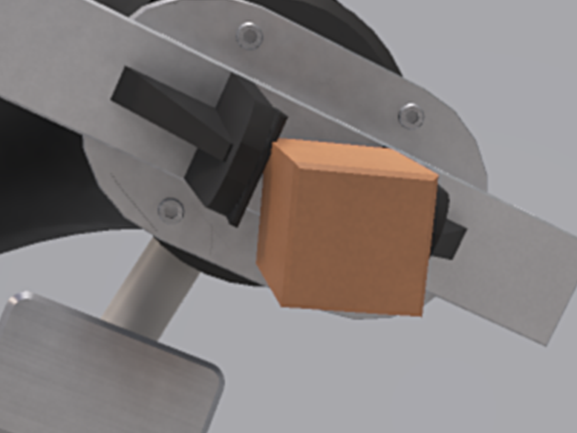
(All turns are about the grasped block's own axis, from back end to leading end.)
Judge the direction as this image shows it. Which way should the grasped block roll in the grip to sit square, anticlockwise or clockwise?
Clockwise
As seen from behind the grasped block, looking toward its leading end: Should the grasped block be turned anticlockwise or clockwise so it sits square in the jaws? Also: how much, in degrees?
Anticlockwise, 19.8°
